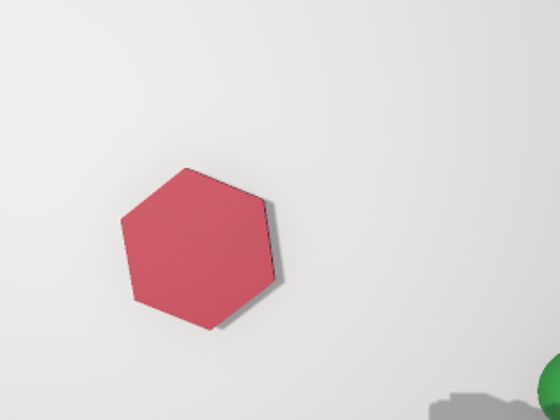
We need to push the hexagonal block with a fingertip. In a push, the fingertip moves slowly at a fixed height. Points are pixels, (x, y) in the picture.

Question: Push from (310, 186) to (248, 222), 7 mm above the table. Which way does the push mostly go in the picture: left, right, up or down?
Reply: left

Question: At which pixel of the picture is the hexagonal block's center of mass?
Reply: (200, 249)

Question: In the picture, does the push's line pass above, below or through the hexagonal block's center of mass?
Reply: Through it

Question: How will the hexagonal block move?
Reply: It slides along with almost no turn.
